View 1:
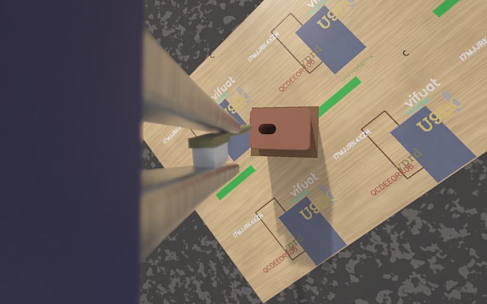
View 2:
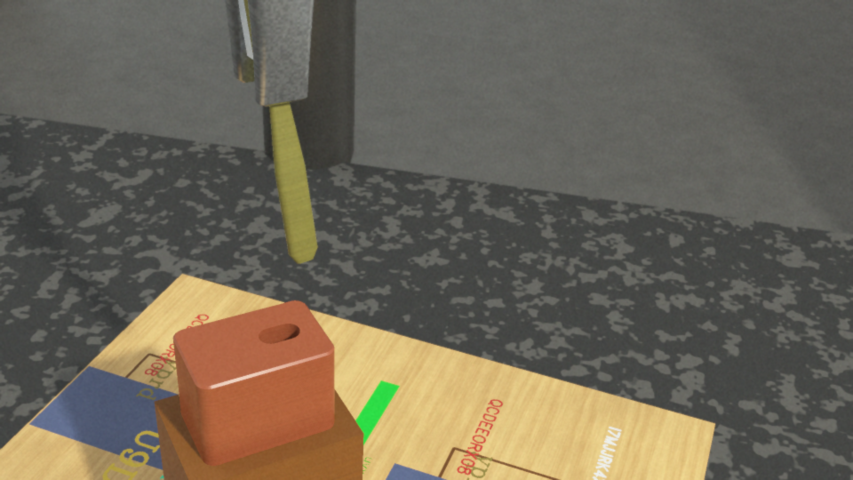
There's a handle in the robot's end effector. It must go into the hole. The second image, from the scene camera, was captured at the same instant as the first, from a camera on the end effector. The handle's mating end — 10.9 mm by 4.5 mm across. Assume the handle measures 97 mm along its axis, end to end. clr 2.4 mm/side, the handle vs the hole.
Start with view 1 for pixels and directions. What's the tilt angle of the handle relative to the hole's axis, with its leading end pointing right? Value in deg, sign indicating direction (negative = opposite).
-4
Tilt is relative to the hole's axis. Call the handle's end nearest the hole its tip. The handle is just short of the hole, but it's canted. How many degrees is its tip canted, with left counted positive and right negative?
+4°
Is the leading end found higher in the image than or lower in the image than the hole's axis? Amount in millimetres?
Lower, 0.8 mm
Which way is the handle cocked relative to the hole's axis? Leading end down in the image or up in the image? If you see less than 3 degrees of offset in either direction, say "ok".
Up
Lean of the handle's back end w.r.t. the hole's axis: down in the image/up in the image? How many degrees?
Down, 9 degrees
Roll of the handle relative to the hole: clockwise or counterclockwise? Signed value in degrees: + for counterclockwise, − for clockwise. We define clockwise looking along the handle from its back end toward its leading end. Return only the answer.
2
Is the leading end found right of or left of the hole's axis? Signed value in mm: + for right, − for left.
-10.9
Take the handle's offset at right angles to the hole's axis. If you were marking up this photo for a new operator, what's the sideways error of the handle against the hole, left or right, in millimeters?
Left, 10.9 mm
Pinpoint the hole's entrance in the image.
(267, 129)
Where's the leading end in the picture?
(246, 127)
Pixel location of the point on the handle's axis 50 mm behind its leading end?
(230, 132)
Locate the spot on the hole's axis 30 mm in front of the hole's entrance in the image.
(260, 125)
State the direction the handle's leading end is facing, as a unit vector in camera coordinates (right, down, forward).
[0.19, -0.16, 0.97]
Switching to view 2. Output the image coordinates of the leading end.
(304, 260)
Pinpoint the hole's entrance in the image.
(279, 333)
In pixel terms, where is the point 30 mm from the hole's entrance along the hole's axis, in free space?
(277, 266)
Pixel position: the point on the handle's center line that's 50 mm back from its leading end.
(283, 130)
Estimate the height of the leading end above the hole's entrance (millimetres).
29.2 mm
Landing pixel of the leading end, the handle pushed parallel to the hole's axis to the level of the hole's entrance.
(305, 324)
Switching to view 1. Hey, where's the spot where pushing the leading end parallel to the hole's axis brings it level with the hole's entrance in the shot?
(254, 130)
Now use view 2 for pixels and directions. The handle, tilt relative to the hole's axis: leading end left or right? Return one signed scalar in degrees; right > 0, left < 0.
7
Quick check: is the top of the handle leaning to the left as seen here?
Yes.
